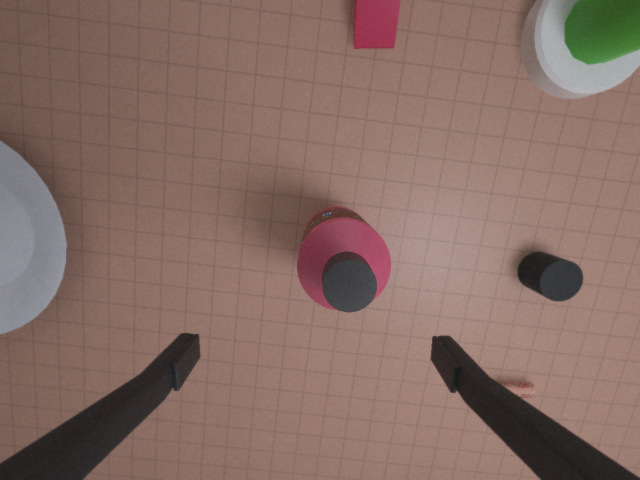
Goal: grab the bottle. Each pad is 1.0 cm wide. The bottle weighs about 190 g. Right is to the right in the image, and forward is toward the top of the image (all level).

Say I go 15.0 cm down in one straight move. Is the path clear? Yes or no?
No
